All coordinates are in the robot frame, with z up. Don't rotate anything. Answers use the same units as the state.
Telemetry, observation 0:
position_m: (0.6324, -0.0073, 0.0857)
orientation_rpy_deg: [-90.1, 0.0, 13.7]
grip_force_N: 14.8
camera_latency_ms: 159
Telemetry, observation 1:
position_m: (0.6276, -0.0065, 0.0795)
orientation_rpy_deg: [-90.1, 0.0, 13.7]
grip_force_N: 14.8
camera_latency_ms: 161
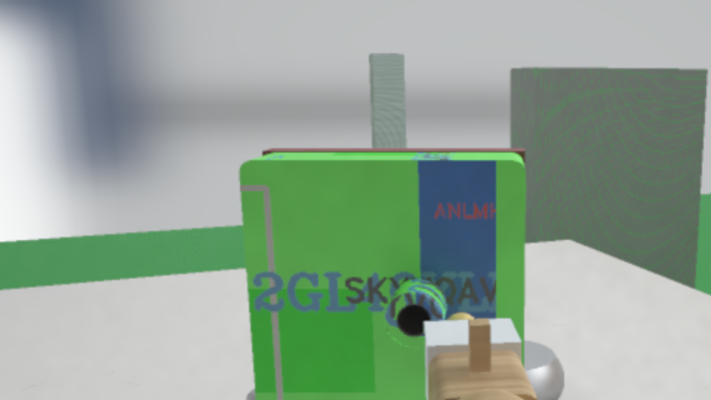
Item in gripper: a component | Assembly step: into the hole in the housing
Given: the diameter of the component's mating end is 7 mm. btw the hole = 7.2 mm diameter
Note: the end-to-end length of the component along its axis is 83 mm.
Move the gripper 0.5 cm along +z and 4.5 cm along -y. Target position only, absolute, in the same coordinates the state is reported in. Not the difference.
(0.6276, -0.0515, 0.0845)

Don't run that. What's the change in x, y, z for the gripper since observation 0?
(-0.0048, 0.0008, -0.0062)

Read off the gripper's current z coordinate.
0.0795 m
